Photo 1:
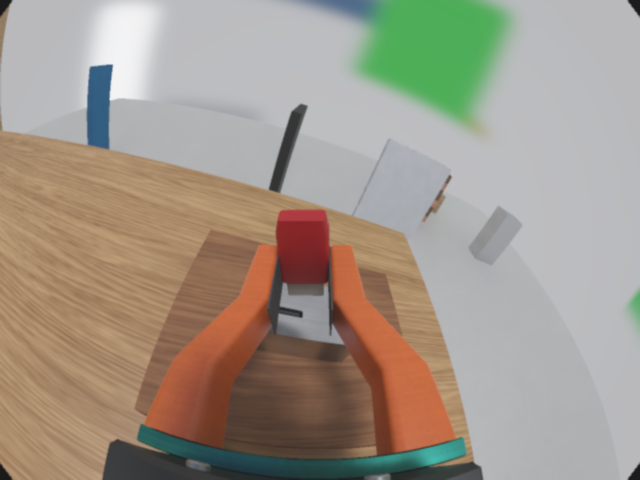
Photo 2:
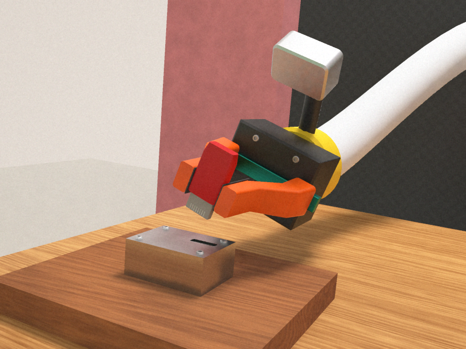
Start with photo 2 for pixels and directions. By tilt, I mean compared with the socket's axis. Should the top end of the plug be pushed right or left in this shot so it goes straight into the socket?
Left.
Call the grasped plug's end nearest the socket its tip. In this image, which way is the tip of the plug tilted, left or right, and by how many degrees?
Left, 17 degrees
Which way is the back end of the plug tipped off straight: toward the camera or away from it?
The back end is tipped toward the camera.
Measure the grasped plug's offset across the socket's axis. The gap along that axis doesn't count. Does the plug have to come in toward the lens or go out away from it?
in
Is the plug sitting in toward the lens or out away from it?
out
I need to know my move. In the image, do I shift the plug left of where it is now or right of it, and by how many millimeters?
Right of it, 4.7 mm
